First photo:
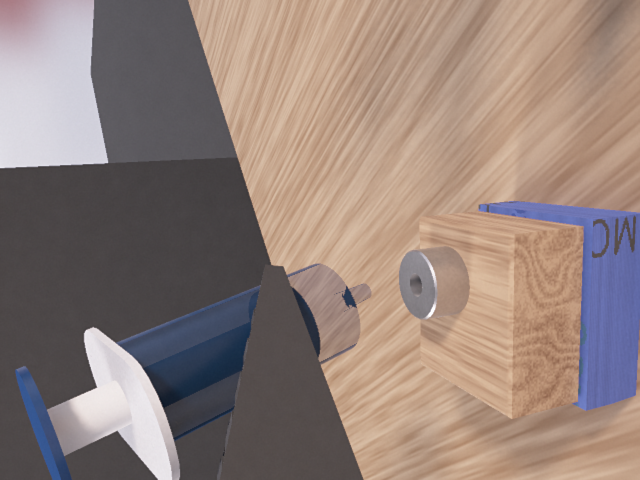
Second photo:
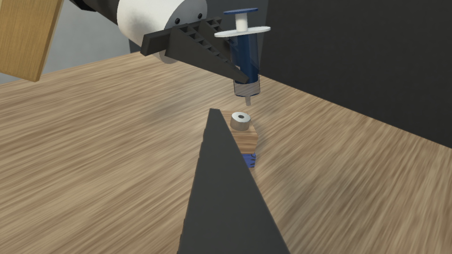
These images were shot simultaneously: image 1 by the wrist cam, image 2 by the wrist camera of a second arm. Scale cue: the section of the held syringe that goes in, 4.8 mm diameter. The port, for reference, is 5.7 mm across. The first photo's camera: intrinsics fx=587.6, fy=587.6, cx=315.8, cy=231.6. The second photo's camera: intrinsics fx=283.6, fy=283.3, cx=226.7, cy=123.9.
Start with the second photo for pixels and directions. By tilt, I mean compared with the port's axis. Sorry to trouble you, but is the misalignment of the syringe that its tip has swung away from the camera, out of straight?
No
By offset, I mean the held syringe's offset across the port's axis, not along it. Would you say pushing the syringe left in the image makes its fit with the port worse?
No
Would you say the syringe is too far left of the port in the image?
No
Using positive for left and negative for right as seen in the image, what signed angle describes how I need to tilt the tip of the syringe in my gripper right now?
15.6°
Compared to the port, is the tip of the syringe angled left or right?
Right.
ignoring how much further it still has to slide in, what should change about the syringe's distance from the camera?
make it closer
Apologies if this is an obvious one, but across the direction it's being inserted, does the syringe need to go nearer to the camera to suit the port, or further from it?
nearer
